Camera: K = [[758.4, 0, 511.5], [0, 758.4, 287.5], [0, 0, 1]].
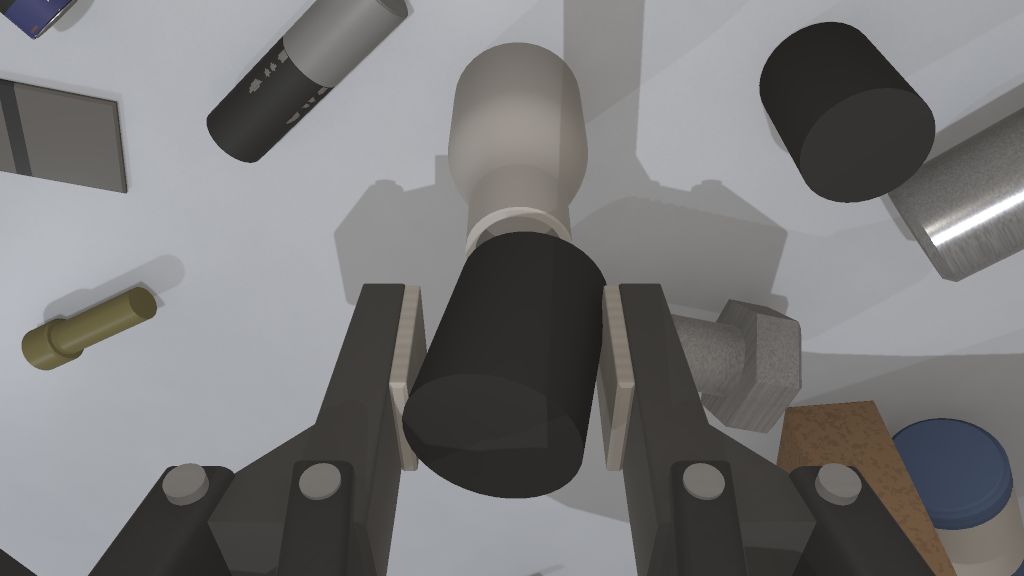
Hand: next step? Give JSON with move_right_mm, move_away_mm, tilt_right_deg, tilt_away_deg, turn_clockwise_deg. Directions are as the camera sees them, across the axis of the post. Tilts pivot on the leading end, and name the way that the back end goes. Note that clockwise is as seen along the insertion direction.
{"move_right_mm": -2.4, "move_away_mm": -1.9, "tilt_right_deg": 12, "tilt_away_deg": 2, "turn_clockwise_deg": 0}
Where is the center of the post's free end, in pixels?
(519, 252)
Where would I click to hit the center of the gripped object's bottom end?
(534, 292)
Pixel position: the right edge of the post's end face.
(572, 251)
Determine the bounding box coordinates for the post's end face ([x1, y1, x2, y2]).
[465, 208, 572, 293]
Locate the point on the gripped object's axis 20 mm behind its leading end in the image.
(509, 377)
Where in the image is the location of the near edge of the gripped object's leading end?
(533, 230)
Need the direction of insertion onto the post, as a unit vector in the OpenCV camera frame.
[0.00, -0.65, 0.76]
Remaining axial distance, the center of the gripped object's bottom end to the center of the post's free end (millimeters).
8.5 mm
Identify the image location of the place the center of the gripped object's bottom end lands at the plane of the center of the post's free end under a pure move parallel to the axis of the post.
(533, 260)
